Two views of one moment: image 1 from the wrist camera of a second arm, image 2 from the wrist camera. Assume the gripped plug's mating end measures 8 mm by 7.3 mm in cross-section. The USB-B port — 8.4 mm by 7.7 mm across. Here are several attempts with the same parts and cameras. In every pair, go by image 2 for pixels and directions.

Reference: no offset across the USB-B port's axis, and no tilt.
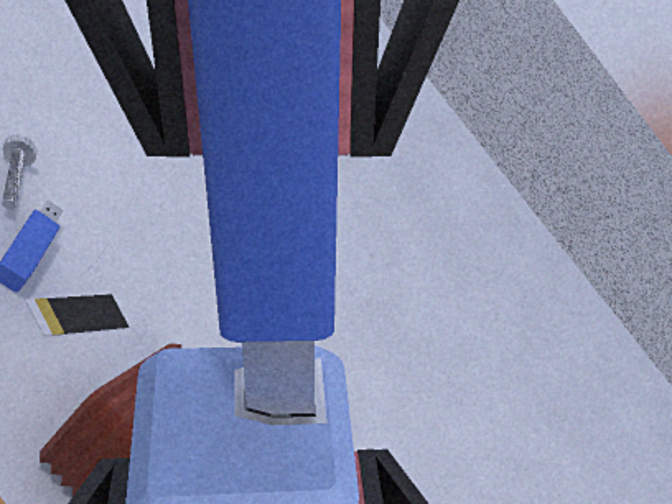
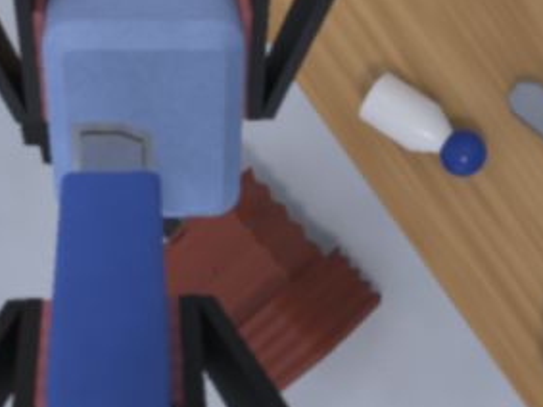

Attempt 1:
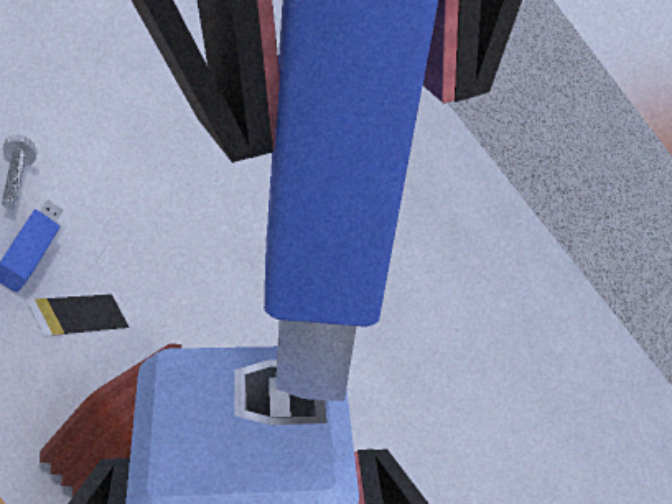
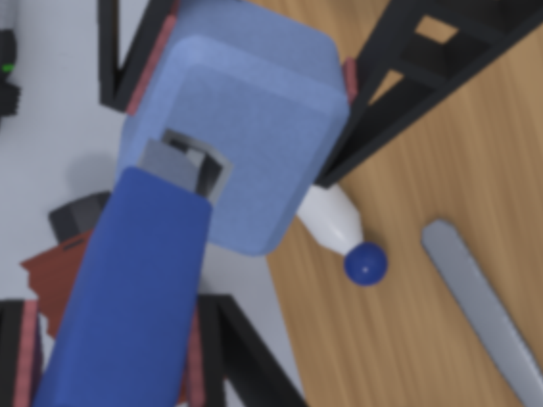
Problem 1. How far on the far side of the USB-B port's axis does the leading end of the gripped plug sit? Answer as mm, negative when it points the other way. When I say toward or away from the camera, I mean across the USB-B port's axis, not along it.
-1.5
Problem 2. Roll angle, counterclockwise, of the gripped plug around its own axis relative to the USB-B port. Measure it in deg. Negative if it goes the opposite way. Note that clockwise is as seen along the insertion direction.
-2
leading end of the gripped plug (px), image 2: (163, 173)

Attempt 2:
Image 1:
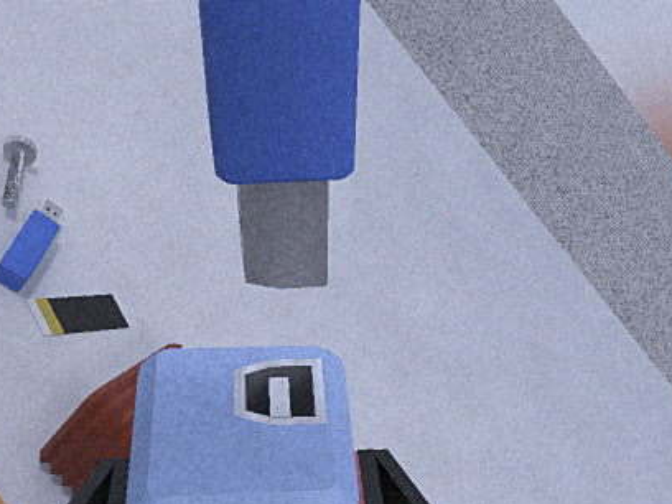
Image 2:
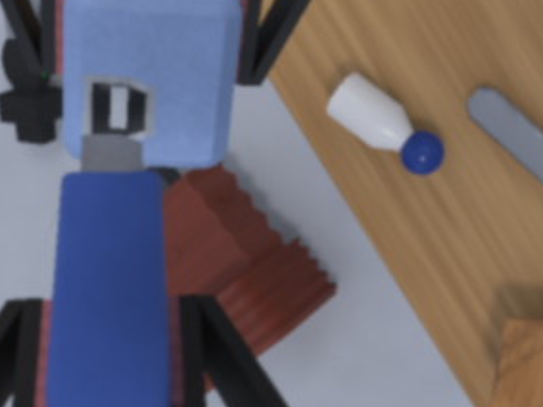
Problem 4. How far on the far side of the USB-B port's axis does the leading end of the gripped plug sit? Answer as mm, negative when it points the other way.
-3.8
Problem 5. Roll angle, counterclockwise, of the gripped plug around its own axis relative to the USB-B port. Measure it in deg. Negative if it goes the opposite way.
4
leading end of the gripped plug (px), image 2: (113, 161)

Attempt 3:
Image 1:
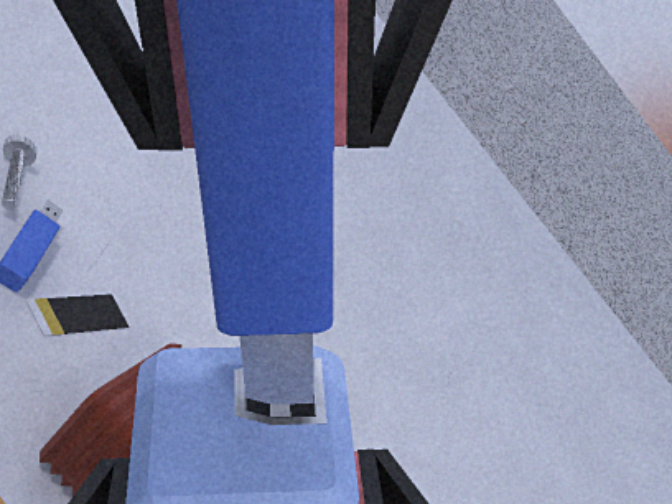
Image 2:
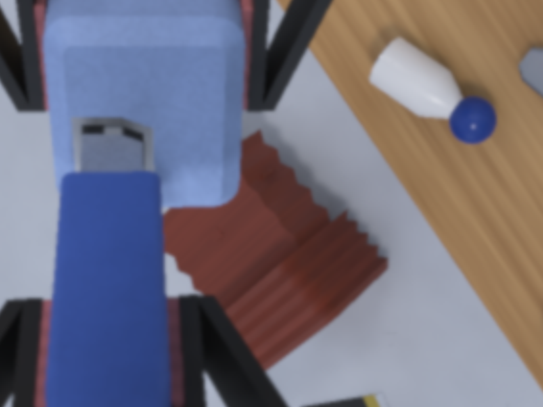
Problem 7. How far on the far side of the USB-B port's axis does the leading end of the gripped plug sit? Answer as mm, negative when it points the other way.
0.0
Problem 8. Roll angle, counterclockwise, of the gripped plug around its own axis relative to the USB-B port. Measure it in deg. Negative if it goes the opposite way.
0
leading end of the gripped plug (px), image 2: (113, 161)

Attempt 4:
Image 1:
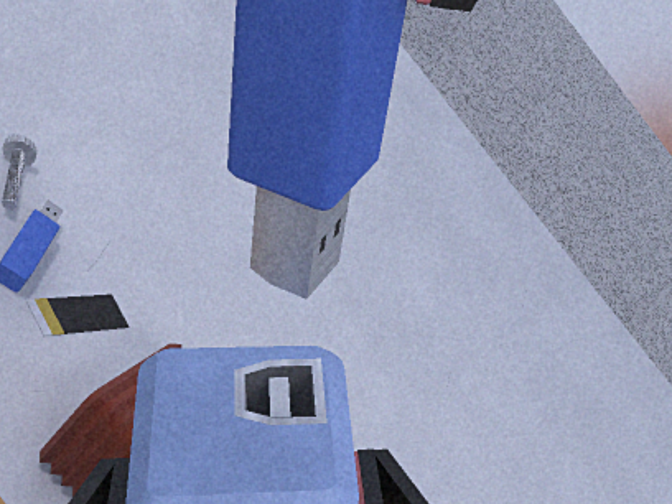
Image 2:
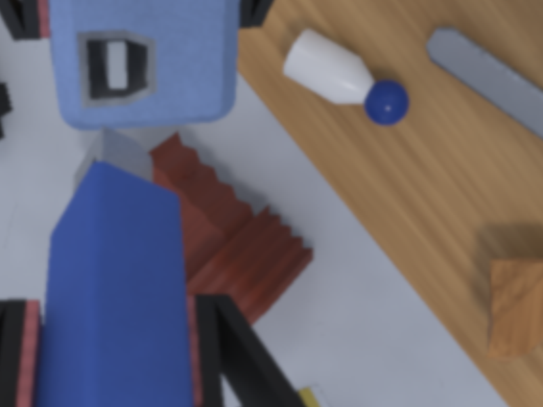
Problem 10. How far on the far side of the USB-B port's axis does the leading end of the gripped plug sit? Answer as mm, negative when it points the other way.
6.3
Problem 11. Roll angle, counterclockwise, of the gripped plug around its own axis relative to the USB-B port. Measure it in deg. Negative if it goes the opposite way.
-29
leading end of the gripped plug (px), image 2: (115, 161)

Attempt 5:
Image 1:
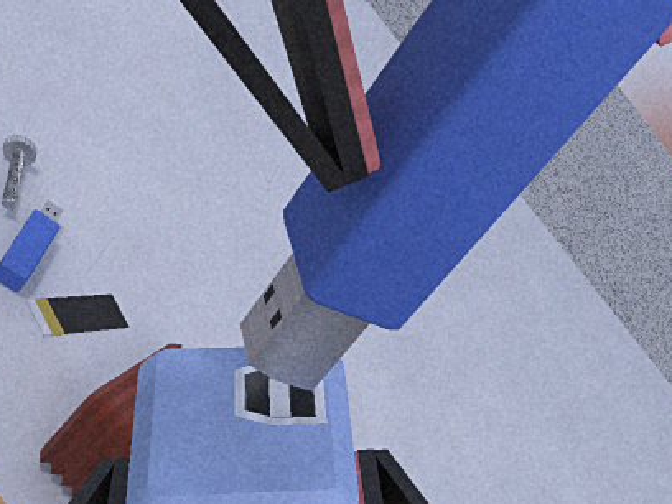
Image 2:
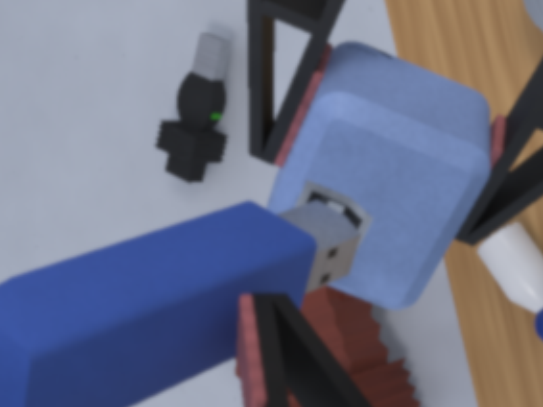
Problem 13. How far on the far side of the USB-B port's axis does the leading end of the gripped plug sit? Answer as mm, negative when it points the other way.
-3.0
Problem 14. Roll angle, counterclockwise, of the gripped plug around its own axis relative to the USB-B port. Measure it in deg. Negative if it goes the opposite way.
10
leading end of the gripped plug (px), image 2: (333, 241)
